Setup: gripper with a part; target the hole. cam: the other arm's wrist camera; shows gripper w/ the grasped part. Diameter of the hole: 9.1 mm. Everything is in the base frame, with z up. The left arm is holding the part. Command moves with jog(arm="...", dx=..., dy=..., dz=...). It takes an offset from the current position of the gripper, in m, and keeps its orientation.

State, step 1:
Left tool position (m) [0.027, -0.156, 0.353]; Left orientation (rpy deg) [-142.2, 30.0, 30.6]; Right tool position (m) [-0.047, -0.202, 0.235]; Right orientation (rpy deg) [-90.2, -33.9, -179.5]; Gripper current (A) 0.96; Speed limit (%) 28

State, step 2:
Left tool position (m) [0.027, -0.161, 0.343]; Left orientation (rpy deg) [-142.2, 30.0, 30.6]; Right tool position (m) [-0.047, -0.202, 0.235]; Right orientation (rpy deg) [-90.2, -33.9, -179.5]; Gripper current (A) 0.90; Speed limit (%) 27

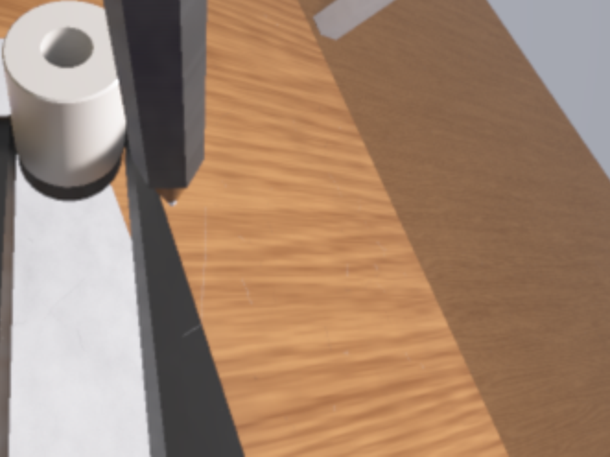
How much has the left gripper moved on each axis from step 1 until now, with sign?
[0.000, -0.005, -0.010]
